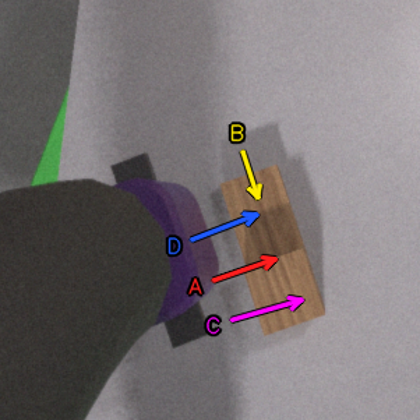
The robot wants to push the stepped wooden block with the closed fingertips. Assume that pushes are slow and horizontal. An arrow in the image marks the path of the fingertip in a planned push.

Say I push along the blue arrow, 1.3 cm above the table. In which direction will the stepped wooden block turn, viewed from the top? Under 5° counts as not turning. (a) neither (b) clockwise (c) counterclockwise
b
